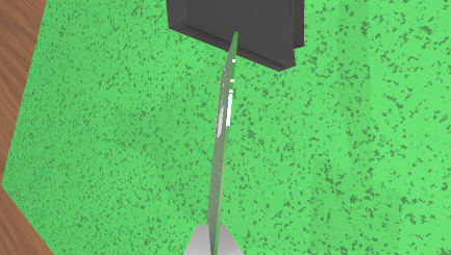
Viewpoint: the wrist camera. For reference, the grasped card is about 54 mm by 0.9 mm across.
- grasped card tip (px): (227, 59)
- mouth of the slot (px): (241, 49)
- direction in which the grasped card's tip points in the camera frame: [0.09, -1.00, 0.00]
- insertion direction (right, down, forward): [-0.10, -0.99, 0.10]
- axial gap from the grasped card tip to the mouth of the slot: 3.2 mm
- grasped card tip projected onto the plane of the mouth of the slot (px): (226, 50)
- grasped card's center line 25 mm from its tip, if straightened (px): (235, 133)
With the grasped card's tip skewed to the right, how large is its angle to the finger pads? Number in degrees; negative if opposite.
6
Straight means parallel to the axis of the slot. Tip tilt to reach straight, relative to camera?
5° away from the camera.
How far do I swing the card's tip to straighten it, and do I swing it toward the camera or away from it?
5°, away from the camera
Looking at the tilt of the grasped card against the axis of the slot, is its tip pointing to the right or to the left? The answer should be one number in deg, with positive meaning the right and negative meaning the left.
12
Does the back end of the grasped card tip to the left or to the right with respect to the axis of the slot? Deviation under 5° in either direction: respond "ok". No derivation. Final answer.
left
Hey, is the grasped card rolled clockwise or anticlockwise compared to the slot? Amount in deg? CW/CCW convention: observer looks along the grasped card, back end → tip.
43° clockwise
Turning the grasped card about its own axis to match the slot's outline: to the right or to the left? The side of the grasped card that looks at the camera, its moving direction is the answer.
left
